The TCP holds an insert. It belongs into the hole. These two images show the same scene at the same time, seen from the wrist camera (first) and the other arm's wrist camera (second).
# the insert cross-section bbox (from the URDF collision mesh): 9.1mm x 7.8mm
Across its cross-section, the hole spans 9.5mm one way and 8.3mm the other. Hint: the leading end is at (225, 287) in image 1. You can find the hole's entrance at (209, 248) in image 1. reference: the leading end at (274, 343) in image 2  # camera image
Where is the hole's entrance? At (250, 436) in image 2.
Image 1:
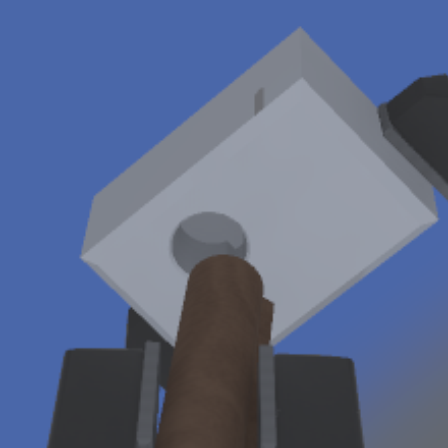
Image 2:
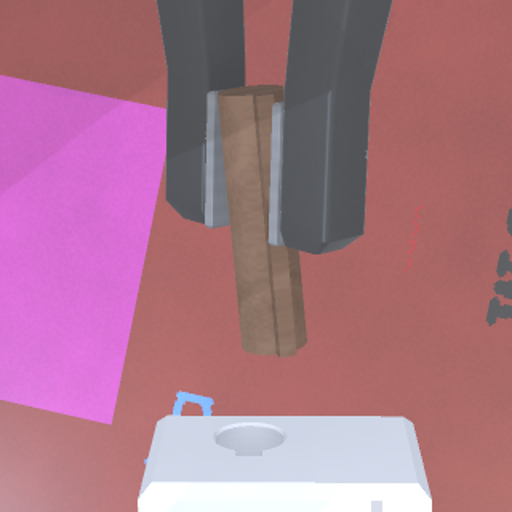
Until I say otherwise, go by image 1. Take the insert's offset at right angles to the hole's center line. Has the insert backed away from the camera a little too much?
No

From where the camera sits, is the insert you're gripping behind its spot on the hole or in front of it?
In front

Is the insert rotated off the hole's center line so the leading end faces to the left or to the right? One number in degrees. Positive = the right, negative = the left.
3

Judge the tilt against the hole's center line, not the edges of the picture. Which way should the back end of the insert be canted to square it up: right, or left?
It should be canted right.

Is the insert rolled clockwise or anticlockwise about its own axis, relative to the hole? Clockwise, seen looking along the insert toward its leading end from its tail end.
anticlockwise

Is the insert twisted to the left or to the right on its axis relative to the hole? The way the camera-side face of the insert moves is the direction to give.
left

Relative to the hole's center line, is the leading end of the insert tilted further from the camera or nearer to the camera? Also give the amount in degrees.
nearer, 4 deg

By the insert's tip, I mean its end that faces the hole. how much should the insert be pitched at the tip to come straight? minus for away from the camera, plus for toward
-4°

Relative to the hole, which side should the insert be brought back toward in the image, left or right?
Left

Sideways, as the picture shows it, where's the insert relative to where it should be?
Too far right
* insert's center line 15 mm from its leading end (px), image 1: (210, 377)
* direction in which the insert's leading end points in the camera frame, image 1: [0.10, -0.39, 0.92]
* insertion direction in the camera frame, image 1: [0.04, -0.33, 0.94]
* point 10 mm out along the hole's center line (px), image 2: (249, 358)
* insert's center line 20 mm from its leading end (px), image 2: (259, 180)
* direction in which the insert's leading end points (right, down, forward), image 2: [0.09, 0.98, 0.20]
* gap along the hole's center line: 11.8 mm
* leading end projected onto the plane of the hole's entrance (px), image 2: (274, 436)
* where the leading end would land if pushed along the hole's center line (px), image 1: (228, 231)
